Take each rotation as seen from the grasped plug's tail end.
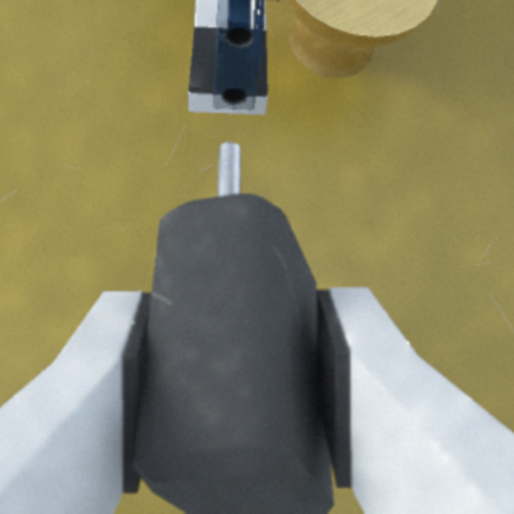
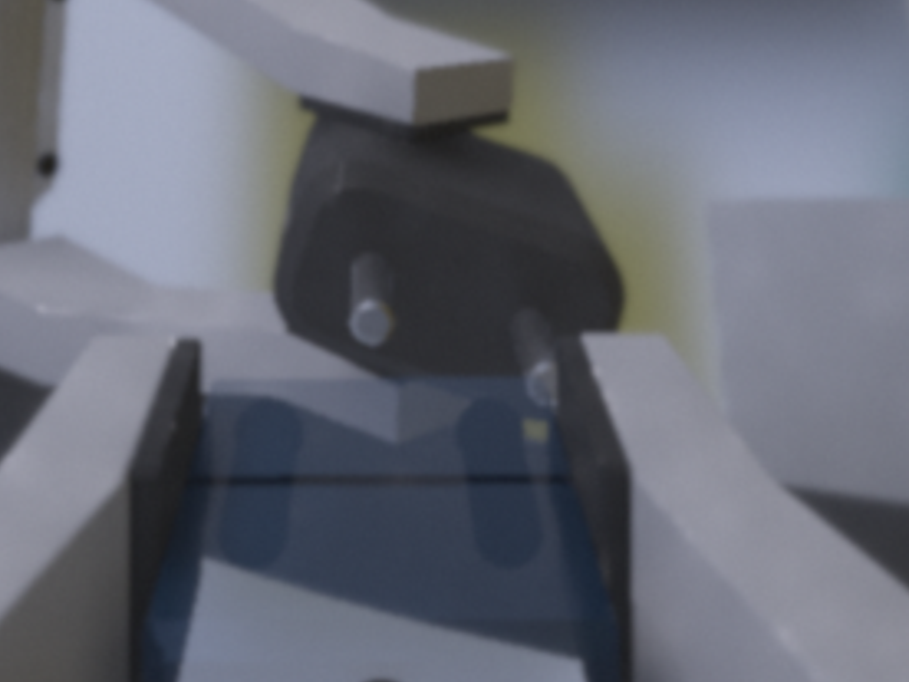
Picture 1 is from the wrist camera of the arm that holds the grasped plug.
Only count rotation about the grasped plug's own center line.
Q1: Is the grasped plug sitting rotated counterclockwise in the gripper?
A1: yes
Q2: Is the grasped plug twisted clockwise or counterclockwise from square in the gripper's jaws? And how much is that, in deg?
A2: 16° counterclockwise
